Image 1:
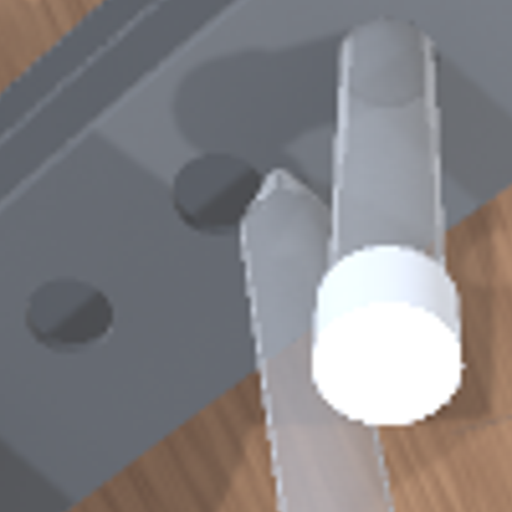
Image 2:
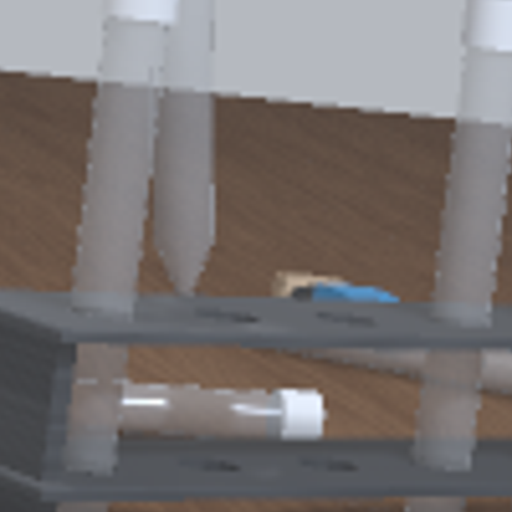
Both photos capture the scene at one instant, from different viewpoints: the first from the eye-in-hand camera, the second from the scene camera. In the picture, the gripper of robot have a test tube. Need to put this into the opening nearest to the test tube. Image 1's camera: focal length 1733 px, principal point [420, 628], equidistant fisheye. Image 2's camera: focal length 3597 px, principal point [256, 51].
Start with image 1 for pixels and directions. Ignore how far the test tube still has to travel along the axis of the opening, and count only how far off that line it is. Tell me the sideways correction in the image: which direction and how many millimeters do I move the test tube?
Left, 5.3 mm
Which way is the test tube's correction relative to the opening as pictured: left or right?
Left
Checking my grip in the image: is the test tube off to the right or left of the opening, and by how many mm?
Right, 5.3 mm
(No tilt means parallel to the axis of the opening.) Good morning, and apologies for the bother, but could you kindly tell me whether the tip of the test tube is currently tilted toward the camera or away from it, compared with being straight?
Toward
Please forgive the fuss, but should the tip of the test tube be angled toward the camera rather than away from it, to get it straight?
No
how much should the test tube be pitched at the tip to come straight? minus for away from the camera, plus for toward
-6°
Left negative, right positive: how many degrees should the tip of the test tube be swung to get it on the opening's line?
10°
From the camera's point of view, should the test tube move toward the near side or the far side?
Toward the far side.
